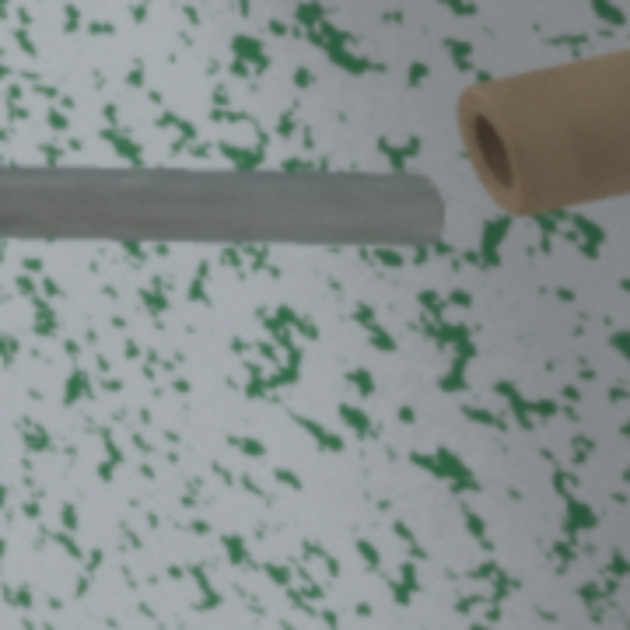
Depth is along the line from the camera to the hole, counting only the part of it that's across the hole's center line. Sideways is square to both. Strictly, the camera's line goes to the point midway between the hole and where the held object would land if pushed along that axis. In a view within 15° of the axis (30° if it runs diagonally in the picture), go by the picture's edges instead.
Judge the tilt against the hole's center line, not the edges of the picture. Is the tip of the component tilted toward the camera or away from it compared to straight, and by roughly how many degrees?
Away from the camera, 12°
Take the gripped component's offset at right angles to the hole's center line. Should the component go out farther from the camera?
Yes
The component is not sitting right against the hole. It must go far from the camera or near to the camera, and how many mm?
Far from the camera, by 2.3 mm.
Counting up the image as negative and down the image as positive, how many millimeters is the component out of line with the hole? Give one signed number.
+2.9 mm
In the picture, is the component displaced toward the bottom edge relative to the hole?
Yes
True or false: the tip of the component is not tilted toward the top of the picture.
True
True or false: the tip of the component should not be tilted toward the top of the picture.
False
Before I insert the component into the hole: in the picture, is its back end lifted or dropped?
Lifted
